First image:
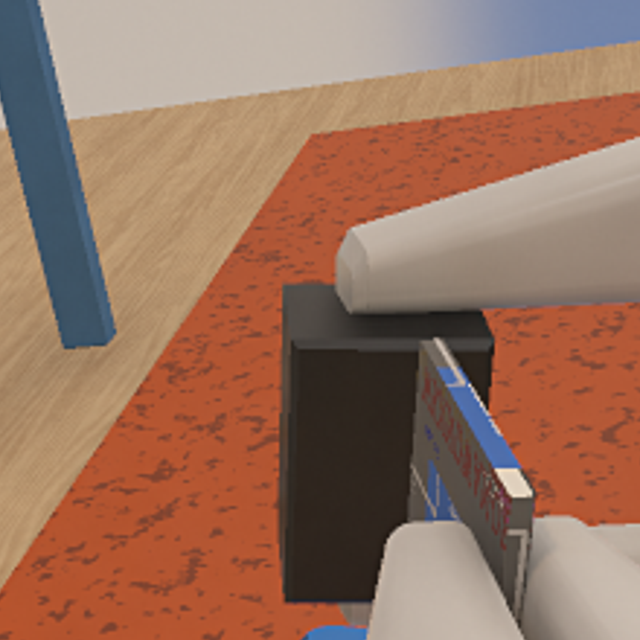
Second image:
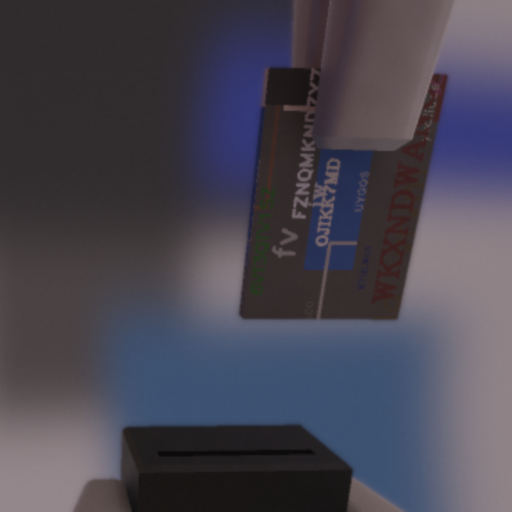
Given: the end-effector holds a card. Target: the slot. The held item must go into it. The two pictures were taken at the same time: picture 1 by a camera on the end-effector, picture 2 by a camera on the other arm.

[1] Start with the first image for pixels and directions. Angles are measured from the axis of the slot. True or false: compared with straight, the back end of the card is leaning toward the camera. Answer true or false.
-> false
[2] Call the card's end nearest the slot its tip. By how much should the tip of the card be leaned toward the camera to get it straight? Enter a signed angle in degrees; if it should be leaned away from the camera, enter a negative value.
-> -2°
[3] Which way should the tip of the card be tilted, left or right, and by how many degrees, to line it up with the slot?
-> Right, 4 degrees
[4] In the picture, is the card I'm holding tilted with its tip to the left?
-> Yes
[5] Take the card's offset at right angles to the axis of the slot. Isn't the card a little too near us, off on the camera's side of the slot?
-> Yes
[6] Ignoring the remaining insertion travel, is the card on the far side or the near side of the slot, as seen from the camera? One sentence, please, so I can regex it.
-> It is on the near side.
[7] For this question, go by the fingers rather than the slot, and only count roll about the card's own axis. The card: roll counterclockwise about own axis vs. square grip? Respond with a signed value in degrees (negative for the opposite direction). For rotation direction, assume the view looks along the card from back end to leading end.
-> 0
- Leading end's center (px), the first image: (422, 459)
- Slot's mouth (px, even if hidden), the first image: (430, 482)
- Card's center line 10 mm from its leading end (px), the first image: (445, 506)
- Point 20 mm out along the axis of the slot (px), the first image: (456, 570)
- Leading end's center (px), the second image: (318, 318)
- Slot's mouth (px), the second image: (236, 452)
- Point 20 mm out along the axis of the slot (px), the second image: (248, 319)
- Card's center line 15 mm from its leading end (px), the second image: (335, 211)
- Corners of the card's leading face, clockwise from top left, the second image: (238, 316), (391, 317), (398, 320), (242, 319)
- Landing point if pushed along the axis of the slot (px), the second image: (302, 443)
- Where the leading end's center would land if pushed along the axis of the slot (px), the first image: (399, 380)
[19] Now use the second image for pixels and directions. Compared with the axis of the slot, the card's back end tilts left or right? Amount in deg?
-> 1 degree right
